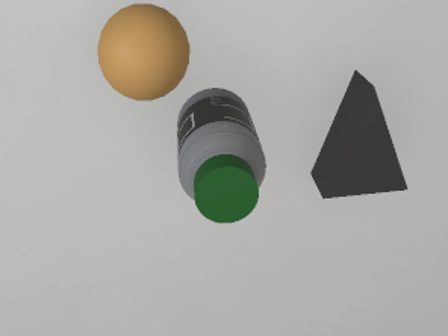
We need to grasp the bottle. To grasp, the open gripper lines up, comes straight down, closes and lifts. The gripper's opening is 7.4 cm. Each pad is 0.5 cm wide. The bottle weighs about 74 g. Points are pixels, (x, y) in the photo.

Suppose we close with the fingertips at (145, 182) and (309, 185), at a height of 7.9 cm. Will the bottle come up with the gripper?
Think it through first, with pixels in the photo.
Way in: clear.
The fingers overlap it by 1.0 cm from their tips.
Width at the pads: 2.7 cm
Once gripped, the pads press on it head-on.
Weight: about 74 g
Center of mass: (218, 151), 0.2 cm horizontally from the middle of where it's gripped
The pads can hold that.
Answer: Yes.
